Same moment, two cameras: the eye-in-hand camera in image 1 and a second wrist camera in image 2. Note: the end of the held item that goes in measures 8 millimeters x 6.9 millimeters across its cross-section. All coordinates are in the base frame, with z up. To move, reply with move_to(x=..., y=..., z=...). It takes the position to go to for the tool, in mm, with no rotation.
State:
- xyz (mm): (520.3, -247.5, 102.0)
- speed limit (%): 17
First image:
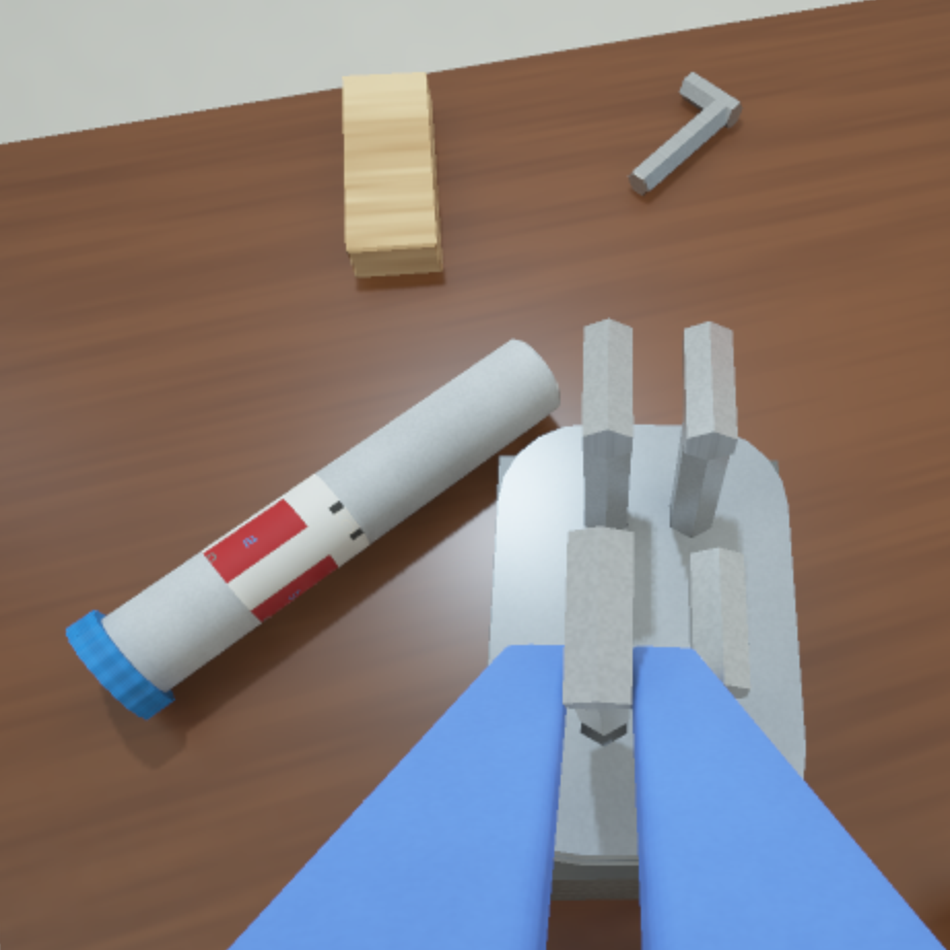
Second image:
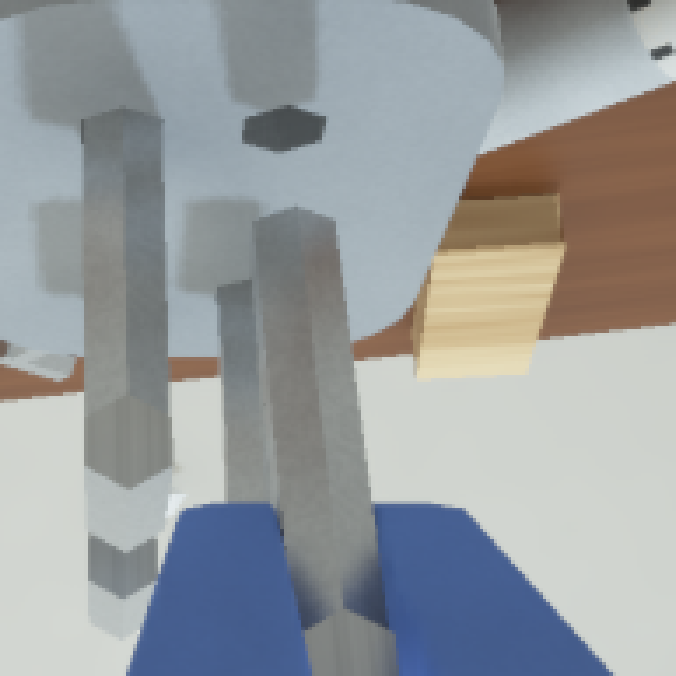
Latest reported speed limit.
17%
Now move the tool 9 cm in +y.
move_to(x=520.3, y=-157.5, z=102.0)
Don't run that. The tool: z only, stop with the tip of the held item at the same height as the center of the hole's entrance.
move_to(x=520.3, y=-247.5, z=91.9)
